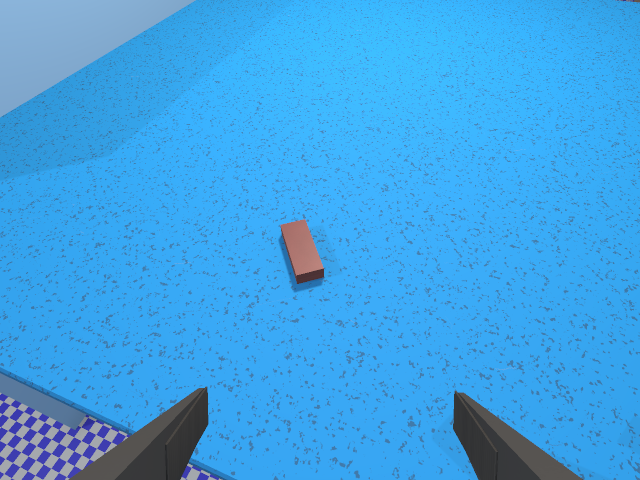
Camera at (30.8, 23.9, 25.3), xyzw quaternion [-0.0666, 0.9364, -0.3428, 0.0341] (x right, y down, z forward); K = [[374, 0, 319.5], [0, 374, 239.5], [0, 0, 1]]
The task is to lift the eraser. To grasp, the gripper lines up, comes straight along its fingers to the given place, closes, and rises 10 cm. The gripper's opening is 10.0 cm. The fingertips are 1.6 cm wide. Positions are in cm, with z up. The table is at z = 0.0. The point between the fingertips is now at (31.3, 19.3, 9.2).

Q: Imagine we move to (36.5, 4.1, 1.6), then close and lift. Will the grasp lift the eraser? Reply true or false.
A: true
